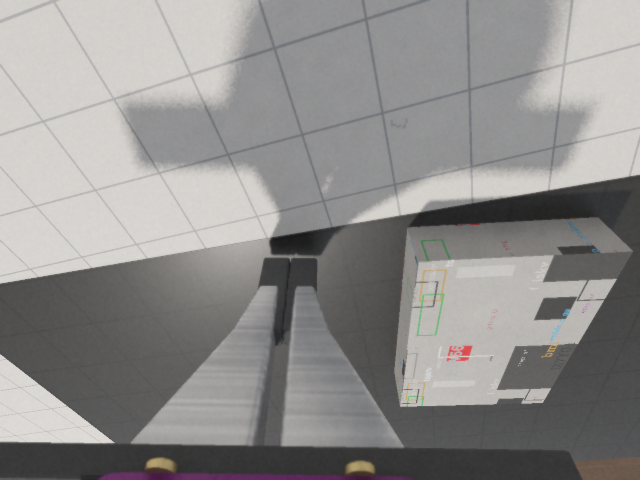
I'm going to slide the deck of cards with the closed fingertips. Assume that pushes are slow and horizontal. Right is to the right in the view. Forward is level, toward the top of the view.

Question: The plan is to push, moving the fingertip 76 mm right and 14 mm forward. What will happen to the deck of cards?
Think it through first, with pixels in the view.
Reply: The push goes from (290, 265) to (542, 232).
In the view, it goes mostly right.
The center of mass is at (483, 326). Projected to the push's height, it's at (480, 319).
The push's line passes above the center of mass.
Pushing right, above the center of mass, turns it clockwise.
Answer: It slides, and turns clockwise by about 45° (seen from above).

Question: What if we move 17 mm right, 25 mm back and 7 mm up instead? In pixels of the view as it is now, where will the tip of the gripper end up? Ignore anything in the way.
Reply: (340, 329)

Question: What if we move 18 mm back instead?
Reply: (293, 302)
